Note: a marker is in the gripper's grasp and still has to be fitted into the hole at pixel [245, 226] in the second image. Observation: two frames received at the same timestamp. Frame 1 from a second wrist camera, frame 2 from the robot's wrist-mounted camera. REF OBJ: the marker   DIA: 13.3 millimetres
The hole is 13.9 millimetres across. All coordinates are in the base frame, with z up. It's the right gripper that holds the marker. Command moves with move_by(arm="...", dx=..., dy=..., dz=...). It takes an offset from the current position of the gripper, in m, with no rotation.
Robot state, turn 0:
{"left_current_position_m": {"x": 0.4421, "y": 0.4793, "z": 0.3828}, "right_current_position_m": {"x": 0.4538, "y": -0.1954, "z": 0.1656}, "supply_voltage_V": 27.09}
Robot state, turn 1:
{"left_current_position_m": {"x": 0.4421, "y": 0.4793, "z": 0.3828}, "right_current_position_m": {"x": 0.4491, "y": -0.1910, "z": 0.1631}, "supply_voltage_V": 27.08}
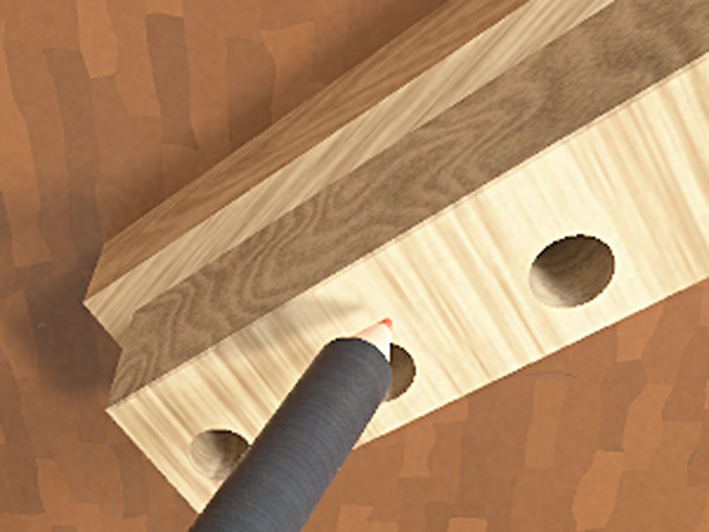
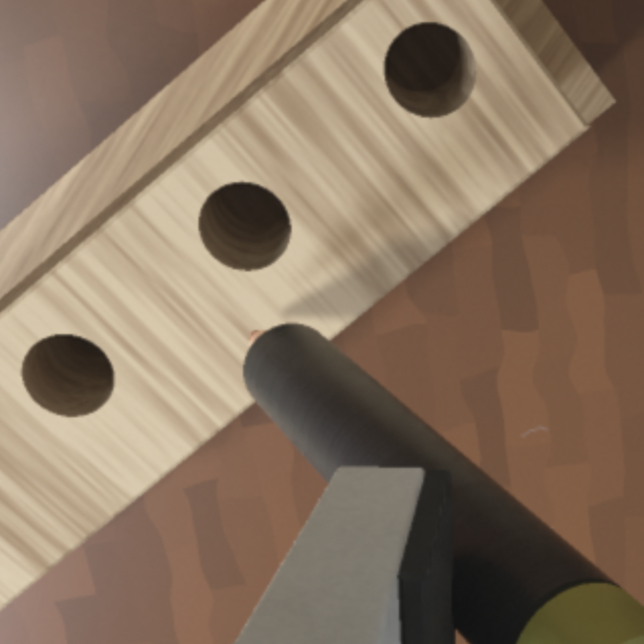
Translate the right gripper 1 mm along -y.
move_by(arm="right", dx=0.0000, dy=-0.0010, dz=0.0000)
